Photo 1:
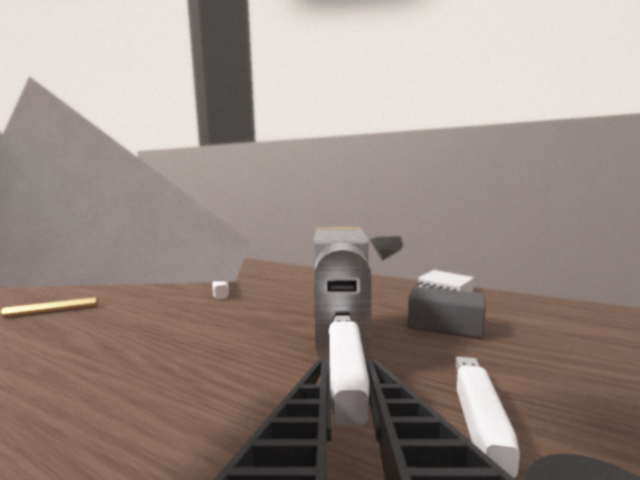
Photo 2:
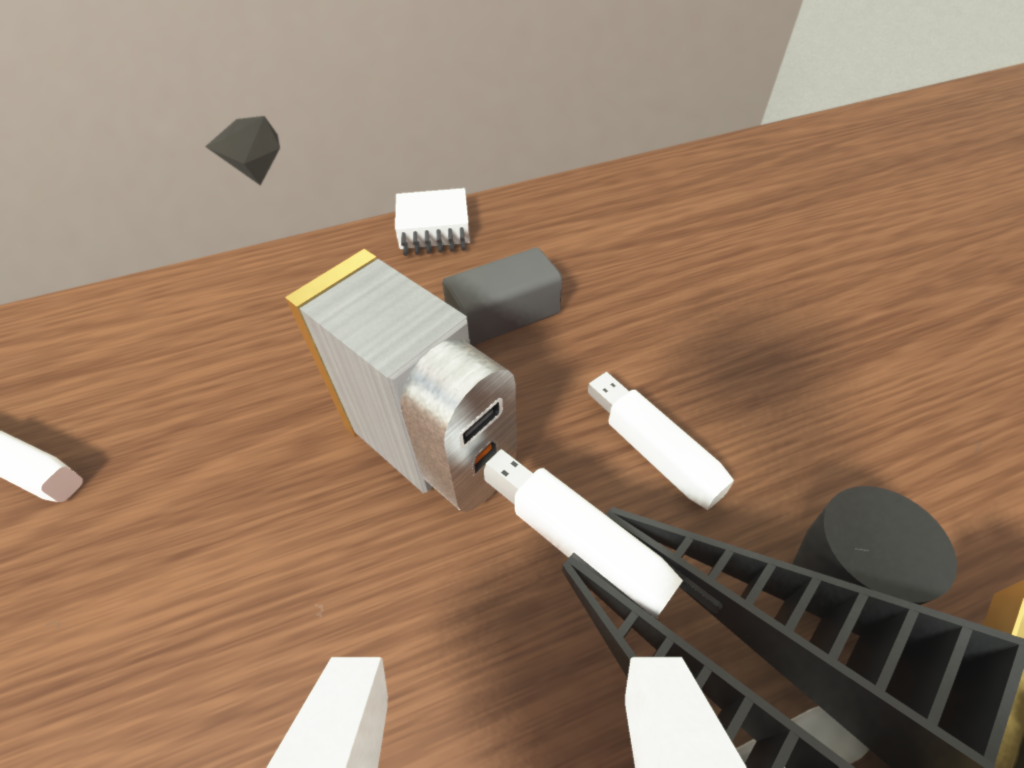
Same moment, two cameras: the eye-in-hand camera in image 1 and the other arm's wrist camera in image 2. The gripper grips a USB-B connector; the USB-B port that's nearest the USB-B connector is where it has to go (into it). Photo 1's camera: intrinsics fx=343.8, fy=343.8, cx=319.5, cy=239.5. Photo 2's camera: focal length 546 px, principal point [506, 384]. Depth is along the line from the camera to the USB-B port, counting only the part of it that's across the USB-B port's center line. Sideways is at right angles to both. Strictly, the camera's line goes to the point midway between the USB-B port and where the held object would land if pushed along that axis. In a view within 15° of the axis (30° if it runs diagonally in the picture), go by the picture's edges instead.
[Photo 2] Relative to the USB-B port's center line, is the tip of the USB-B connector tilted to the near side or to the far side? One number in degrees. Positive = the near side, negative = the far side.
0
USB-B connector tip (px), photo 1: [342, 323]
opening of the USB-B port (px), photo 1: [342, 320]
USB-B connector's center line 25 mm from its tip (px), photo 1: [345, 354]
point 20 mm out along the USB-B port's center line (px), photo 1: [344, 343]
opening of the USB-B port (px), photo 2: [485, 456]
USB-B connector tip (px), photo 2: [493, 462]
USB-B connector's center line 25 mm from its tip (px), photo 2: [568, 522]
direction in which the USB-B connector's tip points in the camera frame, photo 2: [-0.74, -0.52, 0.43]
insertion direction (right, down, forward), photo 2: [-0.74, -0.52, 0.43]
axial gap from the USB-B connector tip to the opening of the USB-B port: 3.1 mm
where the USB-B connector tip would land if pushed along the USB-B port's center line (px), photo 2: [485, 456]
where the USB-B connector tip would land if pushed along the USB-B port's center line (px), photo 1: [342, 320]
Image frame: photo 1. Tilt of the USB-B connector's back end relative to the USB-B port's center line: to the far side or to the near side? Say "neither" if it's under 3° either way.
neither
